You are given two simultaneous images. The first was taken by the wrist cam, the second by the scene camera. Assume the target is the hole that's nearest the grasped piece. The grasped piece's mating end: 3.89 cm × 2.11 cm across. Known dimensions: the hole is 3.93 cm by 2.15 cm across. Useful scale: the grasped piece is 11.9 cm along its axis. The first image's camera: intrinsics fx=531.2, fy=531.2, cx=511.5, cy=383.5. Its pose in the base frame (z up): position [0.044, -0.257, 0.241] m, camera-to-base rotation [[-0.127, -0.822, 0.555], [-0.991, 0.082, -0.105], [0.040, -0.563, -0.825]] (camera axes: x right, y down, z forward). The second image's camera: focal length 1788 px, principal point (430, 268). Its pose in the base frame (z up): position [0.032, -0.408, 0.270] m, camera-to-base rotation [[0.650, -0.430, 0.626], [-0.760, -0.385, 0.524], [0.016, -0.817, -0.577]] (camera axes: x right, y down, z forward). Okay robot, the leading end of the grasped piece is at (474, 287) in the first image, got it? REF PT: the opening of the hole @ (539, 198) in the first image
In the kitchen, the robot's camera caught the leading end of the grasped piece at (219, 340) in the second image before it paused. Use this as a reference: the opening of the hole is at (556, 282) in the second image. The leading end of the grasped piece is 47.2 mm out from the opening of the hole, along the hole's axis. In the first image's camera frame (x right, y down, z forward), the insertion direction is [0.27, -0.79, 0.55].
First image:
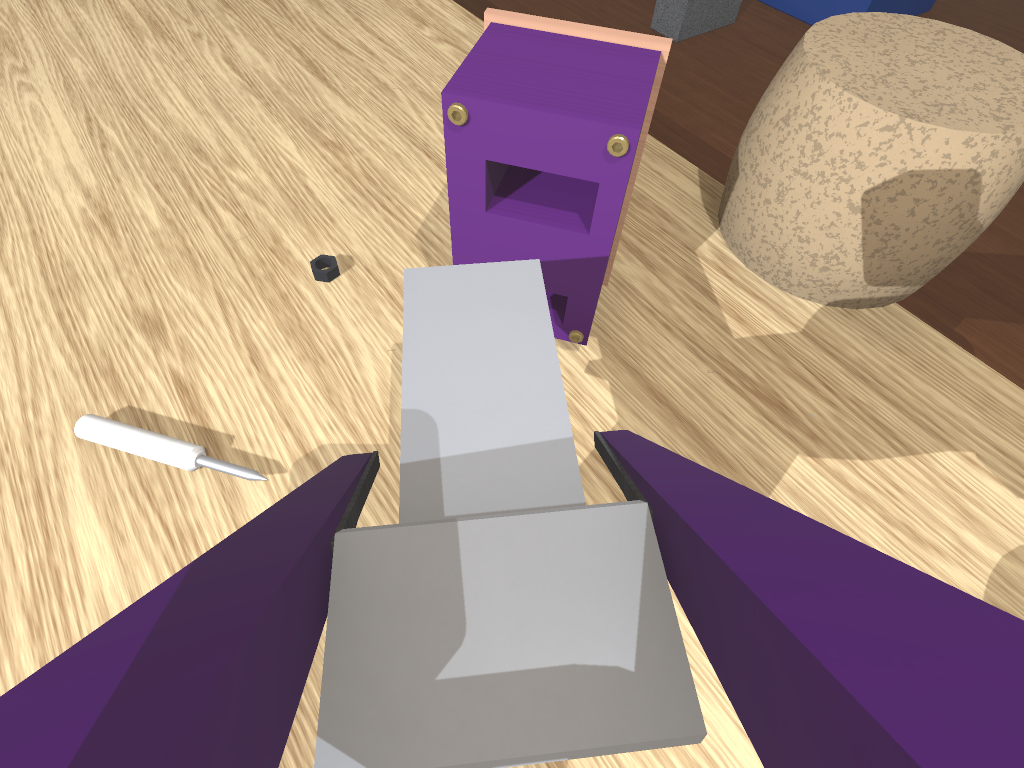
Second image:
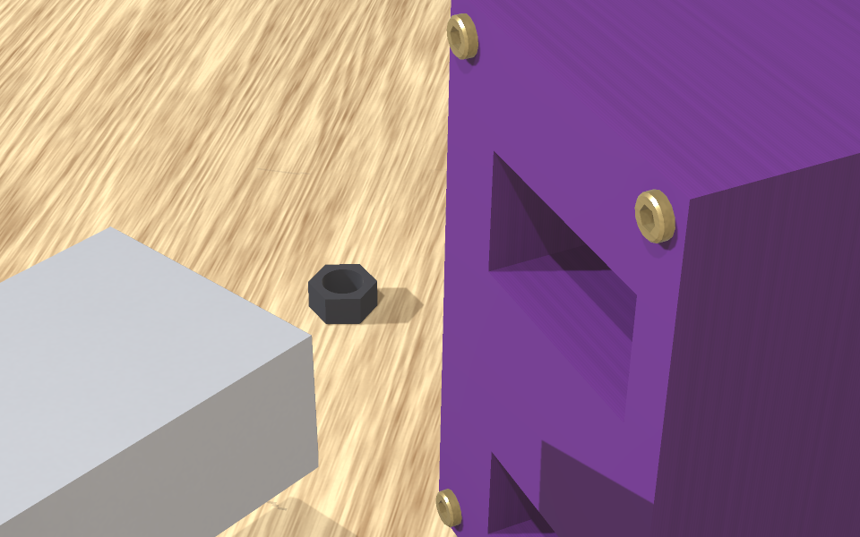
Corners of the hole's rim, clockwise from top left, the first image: (485, 159), (599, 183), (589, 235), (485, 212)
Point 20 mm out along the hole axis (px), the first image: (524, 234)
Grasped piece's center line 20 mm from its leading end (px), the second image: (102, 408)
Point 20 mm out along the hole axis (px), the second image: (428, 318)
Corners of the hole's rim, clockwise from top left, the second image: (493, 150), (636, 295), (623, 423), (488, 271)
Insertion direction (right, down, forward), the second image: [0.90, -0.24, 0.37]
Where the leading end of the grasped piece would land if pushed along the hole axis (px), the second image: (527, 255)
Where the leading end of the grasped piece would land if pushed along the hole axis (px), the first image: (515, 195)
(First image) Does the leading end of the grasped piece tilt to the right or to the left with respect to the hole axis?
Left
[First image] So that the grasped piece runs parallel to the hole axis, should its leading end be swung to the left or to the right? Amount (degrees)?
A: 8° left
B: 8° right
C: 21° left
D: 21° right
D
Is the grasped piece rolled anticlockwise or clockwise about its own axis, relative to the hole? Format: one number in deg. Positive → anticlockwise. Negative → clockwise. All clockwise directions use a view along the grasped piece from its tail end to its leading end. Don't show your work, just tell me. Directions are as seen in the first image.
+3
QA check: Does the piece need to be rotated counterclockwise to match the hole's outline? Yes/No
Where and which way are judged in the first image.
No
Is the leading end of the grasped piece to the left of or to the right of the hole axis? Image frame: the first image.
Left
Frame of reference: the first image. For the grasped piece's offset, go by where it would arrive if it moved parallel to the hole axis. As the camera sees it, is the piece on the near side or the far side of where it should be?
the far side
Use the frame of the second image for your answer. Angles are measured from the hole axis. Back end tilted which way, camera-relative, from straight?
Toward the camera.
